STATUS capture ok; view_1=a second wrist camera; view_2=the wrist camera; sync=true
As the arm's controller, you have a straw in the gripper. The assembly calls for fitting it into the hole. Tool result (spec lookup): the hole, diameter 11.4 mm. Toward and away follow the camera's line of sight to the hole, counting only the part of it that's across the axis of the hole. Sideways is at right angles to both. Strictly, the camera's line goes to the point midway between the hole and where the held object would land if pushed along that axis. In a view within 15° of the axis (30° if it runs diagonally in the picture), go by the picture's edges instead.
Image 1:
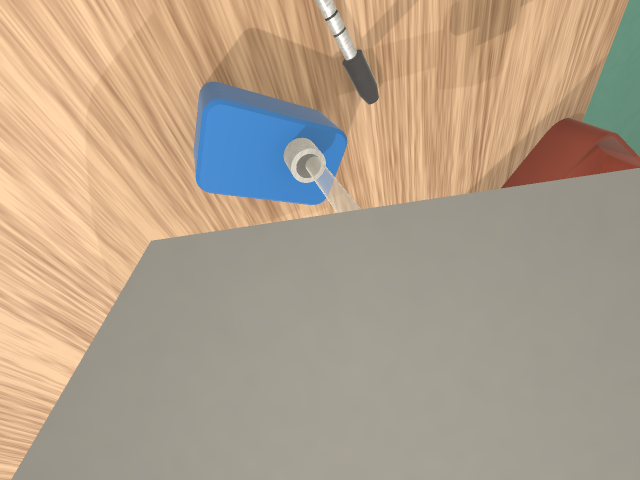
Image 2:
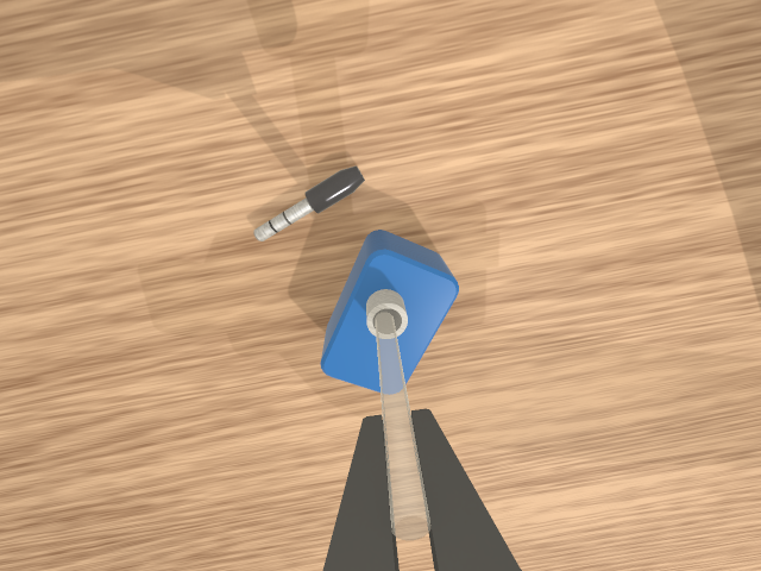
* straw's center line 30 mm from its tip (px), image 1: (340, 199)
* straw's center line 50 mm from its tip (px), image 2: (397, 418)
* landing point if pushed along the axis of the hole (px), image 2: (384, 317)
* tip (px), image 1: (313, 164)
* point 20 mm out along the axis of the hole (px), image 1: (324, 188)
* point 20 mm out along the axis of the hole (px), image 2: (391, 351)
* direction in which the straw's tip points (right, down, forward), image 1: [-0.34, -0.61, 0.72]
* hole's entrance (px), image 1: (308, 166)
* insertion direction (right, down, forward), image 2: [-0.05, -0.40, 0.91]
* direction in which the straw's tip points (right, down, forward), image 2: [-0.05, -0.40, 0.91]
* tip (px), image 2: (384, 320)
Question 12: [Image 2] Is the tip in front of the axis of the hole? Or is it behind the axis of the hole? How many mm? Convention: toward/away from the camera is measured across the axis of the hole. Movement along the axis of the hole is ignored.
in front, 2 mm
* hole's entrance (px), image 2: (387, 321)
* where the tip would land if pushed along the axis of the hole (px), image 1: (312, 162)
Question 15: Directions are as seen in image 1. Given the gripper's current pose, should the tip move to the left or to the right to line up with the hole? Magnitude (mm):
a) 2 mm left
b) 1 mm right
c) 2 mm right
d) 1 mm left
a
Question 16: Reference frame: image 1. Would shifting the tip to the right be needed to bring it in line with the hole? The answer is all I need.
no
